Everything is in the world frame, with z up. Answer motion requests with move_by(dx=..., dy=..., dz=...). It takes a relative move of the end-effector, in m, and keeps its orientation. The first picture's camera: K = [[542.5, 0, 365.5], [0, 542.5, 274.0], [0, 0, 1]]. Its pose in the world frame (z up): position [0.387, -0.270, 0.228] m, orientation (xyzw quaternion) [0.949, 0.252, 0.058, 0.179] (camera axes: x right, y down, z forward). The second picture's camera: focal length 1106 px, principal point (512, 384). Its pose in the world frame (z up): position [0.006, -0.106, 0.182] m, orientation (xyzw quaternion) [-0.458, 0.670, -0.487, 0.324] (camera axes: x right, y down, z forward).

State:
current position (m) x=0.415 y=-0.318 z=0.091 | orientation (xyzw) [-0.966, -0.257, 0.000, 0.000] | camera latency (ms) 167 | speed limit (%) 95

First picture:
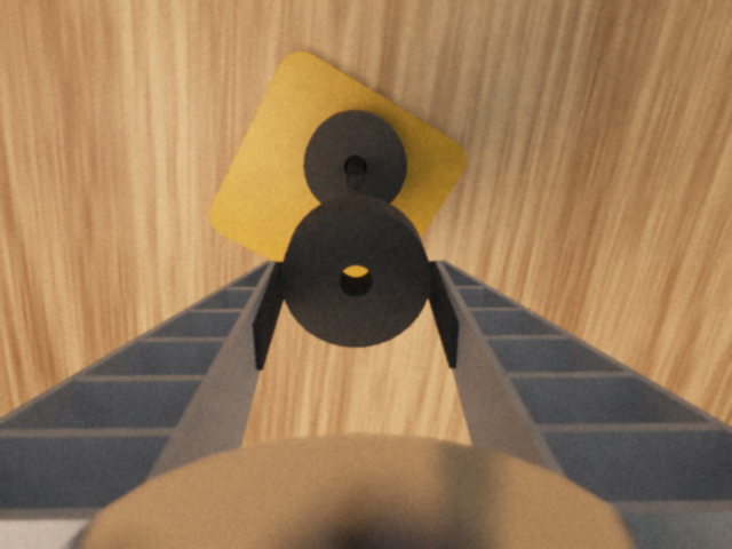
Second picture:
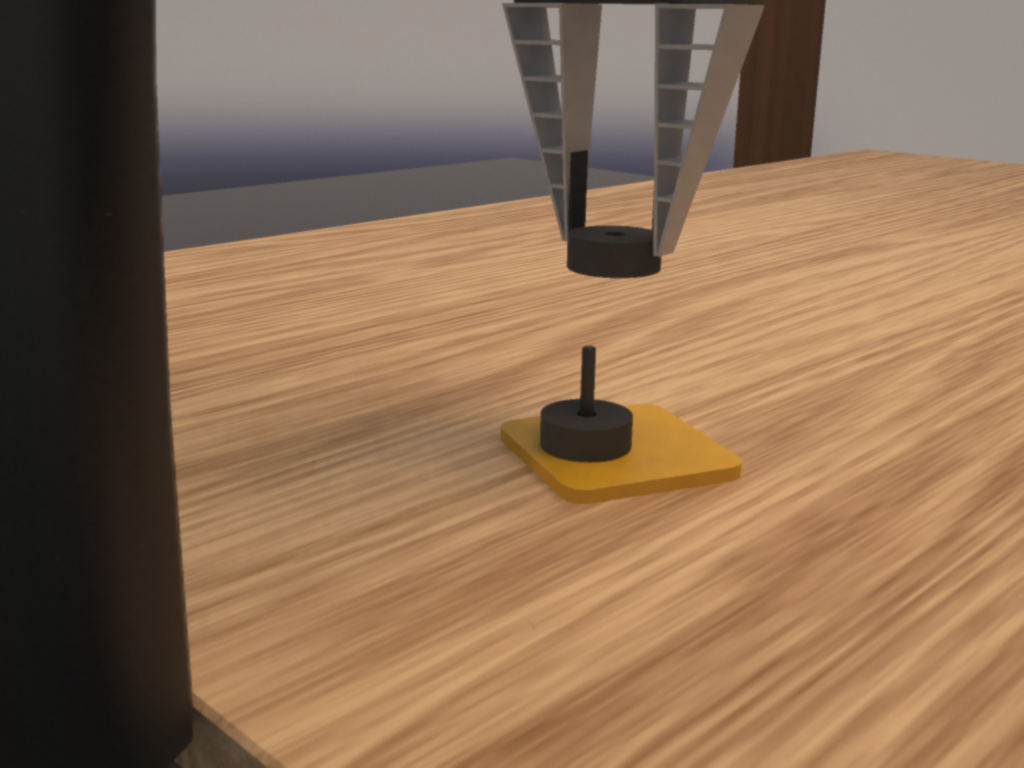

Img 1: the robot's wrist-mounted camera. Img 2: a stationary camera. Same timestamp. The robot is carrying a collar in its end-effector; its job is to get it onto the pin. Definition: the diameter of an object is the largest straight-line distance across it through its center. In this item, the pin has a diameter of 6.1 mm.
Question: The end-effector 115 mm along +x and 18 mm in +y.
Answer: move_by(dx=0.115, dy=0.018, dz=0.000)
